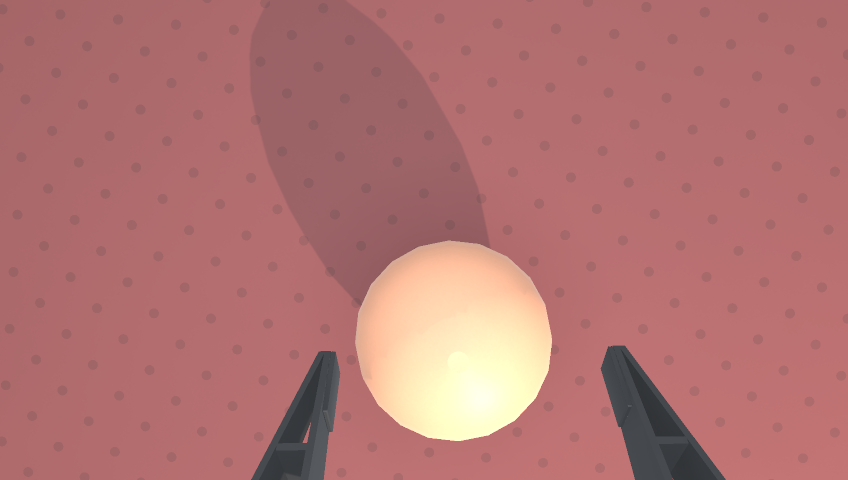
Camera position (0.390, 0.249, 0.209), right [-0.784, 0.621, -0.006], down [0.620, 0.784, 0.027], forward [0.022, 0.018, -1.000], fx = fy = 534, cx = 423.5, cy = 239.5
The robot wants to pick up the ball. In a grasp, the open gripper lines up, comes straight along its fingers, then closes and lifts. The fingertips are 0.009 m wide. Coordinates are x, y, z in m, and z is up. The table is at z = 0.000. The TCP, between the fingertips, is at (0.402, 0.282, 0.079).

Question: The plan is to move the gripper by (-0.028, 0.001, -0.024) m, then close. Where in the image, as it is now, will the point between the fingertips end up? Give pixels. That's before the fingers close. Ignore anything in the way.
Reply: (541, 281)

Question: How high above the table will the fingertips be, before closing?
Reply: 0.055 m

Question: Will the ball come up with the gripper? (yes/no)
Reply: no
